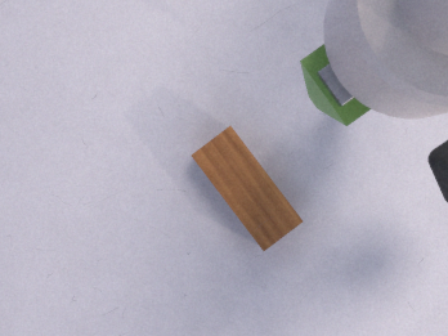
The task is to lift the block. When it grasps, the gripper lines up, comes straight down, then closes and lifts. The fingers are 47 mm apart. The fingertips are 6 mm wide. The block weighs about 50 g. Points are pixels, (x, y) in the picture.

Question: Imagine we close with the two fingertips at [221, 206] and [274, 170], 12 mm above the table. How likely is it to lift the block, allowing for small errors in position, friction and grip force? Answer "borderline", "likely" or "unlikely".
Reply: likely
